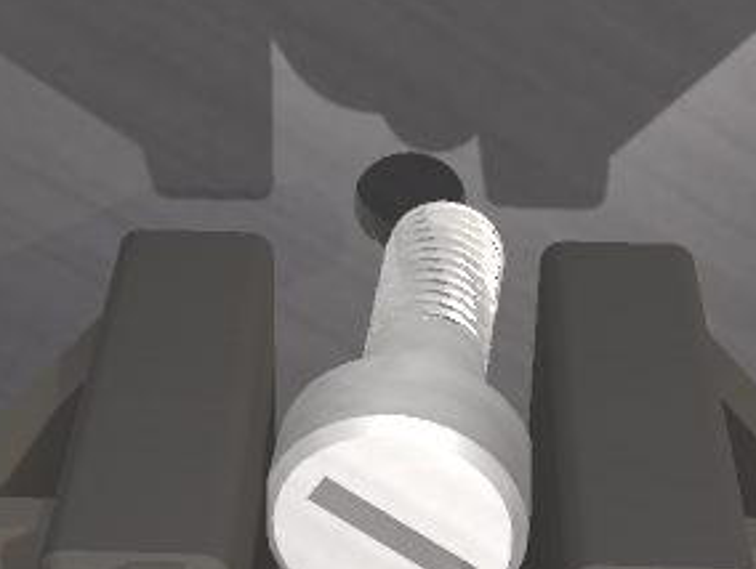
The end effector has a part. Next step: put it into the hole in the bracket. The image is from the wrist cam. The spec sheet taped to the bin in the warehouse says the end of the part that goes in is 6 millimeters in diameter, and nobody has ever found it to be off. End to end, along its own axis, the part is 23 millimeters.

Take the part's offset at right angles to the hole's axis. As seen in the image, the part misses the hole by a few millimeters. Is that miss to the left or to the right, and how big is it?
To the right, 2 mm
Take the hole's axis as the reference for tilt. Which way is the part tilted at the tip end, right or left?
Right
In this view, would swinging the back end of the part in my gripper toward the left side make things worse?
Yes
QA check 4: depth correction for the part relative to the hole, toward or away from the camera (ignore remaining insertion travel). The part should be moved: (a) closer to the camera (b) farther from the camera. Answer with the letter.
b
